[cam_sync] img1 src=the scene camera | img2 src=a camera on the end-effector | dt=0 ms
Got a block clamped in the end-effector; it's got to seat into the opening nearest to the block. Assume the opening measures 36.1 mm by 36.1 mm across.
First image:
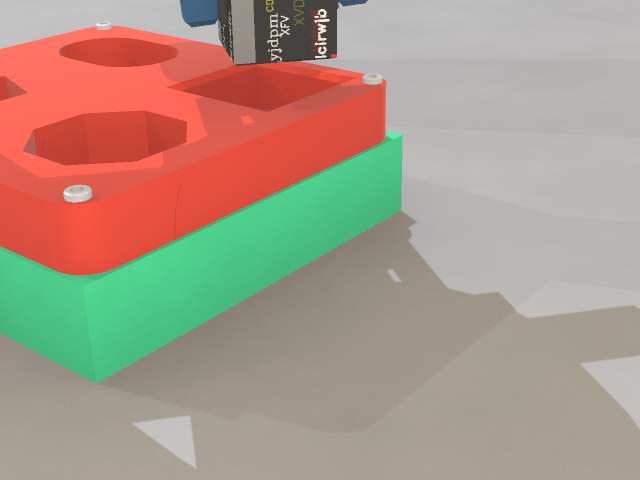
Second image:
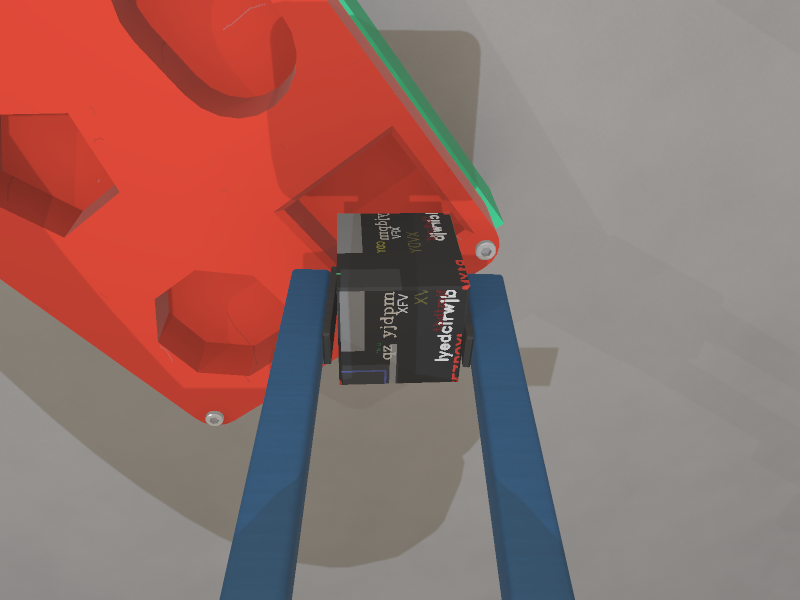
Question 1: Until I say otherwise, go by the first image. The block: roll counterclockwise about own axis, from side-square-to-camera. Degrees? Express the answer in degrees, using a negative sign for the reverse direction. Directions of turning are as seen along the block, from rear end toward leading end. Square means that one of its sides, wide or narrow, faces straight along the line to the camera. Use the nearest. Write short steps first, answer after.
Across its leading end, its midline runs from (228, 52) to (322, 45)
Square to the camera, that would run from (227, 50) to (324, 48)
So it's rolled about 11° counterclockwise
=> 11
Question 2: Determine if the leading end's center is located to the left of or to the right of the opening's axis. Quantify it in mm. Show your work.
Leading end at (276, 49), opening at (261, 82)
Gap along the axis ≈ 10.9 mm
Pushed straight in, it lands at (277, 86)
Its miss has a component of 15.6 px right
Scale that way ≈ 3.42 px/mm
Offset = 15.6 / 3.42 = 4.6 mm
=> 4.6 mm right
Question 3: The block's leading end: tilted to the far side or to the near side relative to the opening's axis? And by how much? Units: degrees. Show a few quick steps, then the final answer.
If it were straight, the block would be seen about 76° from end-on
It's seen about 75° from end-on
Its rear end leans 76 - 75 = 1° to the near side, so its leading end points to the far side
=> 1° to the far side
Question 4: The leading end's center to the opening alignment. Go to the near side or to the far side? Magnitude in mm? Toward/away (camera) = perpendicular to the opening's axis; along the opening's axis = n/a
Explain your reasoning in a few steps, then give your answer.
The first image: leading end at (276, 49), opening at (261, 82)
The second image: leading end at (392, 259), opening at (376, 223)
Let g be the gap along the axis, d the offset away from the first image's camera, and s the offset to the right in the first image
s ≈ 4.6 mm
In the first image it looks 9.3 mm out along the axis: 0.96 g + 0.28 d = 9.3
In the second image it looks 9.9 mm out along the axis: 0.49 g - 0.84 d + 0.23 s = 9.9
Solving: g = 10.9 mm, d = -4.2 mm
=> 4.2 mm to the far side
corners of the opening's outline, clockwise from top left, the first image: (174, 86), (257, 60), (347, 78), (266, 108)
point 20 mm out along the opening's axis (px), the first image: (258, 14)
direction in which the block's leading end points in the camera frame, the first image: [0.01, 0.90, 0.44]
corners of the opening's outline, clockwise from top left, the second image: (283, 213), (390, 135), (465, 232), (364, 297)
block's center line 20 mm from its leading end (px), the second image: (397, 304)
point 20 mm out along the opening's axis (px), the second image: (380, 262)
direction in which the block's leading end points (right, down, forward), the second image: [-0.08, -0.60, 0.80]
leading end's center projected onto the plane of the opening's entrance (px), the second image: (389, 238)
